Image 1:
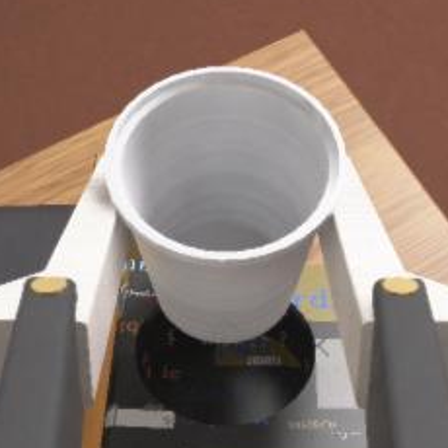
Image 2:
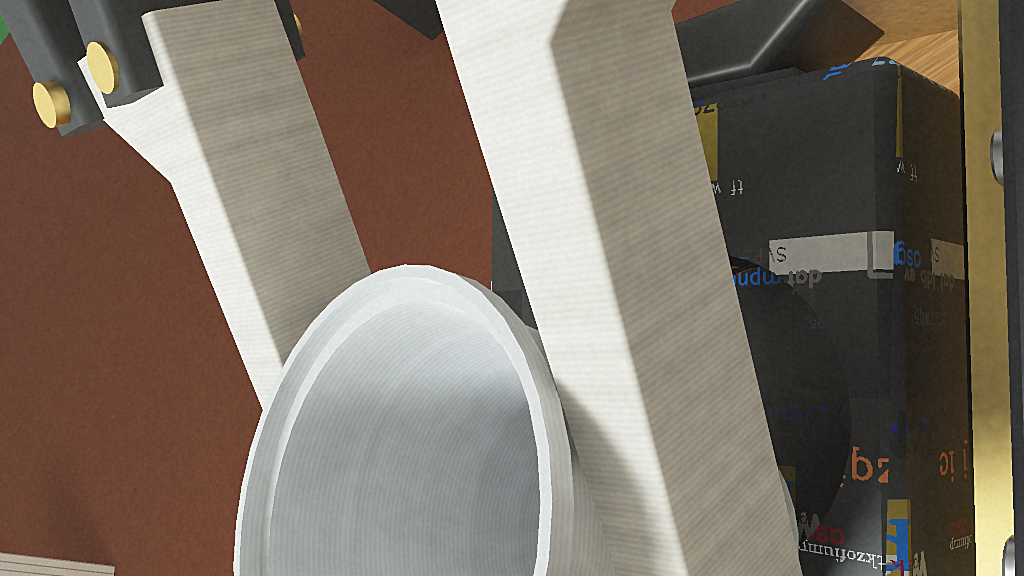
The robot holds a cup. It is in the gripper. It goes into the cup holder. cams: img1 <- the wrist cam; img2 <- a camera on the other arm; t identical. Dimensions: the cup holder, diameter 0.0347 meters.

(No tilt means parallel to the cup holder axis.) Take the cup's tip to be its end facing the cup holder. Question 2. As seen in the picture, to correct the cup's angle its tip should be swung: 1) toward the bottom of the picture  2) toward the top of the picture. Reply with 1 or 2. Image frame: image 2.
2
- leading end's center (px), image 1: [224, 280]
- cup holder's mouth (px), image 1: [225, 348]
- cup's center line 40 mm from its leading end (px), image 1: [225, 156]
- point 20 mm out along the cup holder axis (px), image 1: [225, 281]
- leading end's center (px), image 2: [679, 537]
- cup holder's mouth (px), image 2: [700, 410]
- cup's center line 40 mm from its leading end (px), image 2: [365, 515]
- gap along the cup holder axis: 4.6 mm
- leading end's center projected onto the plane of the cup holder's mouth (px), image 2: [704, 532]
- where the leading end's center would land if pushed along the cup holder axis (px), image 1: [224, 295]
